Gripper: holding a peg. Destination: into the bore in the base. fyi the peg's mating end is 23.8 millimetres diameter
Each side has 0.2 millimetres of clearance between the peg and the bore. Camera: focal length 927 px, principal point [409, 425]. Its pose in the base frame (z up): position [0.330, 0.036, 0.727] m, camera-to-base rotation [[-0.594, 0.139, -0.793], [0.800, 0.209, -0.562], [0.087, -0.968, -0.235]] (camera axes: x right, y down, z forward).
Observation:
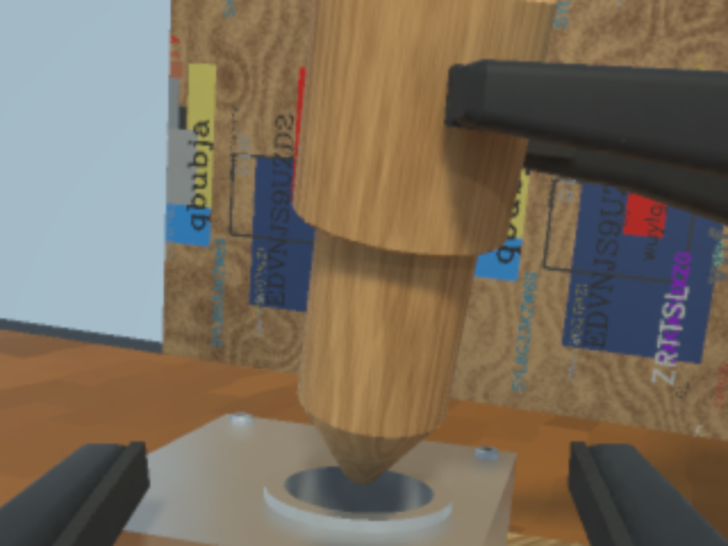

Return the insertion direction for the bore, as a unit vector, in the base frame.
[0.00, 0.00, -1.00]
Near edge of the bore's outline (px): [357, 512]
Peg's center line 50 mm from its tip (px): [407, 175]
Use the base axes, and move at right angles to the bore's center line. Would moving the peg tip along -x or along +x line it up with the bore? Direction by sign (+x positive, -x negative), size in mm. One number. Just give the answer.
3
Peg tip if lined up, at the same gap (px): [359, 483]
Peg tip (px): [360, 476]
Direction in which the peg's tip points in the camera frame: [-0.16, 0.87, 0.46]
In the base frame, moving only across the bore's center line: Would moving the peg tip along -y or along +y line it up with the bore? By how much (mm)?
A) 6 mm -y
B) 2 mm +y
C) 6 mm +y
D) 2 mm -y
B
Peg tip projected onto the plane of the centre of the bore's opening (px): [360, 480]
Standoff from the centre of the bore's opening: 1 mm
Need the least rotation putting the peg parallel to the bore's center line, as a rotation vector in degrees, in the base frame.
[12, -9, 0]
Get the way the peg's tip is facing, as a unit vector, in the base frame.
[-0.15, -0.21, -0.97]
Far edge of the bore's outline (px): [361, 467]
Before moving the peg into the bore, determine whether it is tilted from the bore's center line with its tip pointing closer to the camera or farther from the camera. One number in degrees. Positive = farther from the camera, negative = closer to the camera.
14.4
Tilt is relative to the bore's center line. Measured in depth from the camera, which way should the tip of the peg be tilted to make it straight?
Toward the camera
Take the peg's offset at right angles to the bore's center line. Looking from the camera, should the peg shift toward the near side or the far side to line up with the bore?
Near side
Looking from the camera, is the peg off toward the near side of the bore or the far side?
Far side
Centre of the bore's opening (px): [359, 488]
